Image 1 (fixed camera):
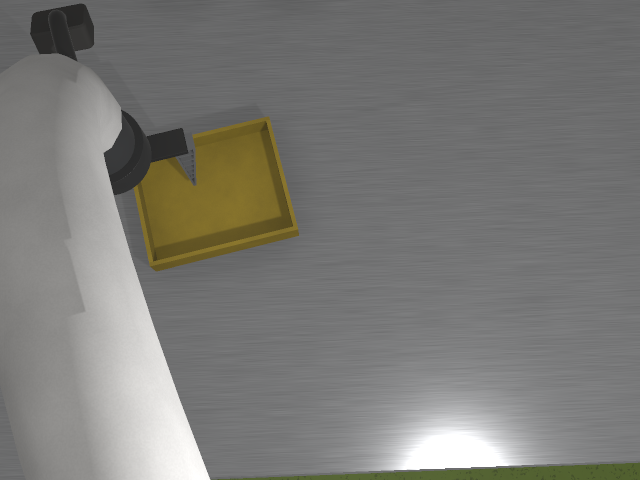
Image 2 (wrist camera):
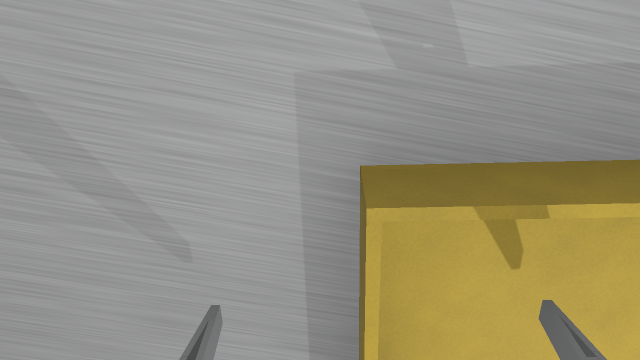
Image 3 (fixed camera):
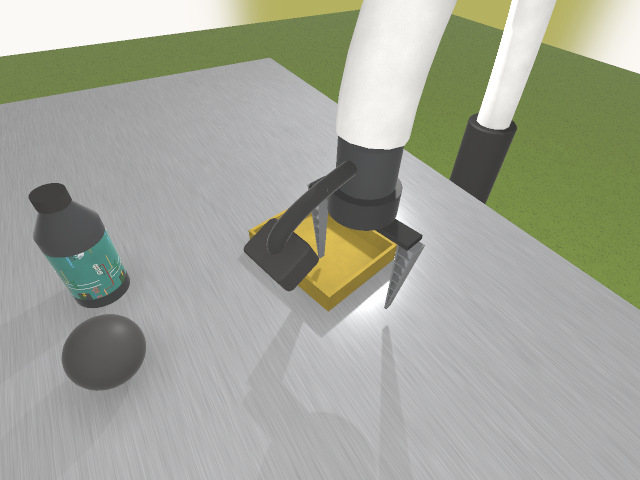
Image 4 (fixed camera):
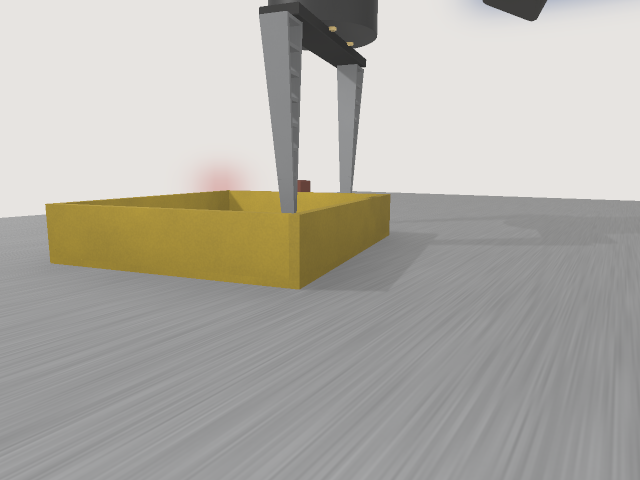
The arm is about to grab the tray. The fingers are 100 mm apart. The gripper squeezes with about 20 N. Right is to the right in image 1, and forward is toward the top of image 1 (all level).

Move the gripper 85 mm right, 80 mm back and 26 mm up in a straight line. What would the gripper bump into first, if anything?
Nothing
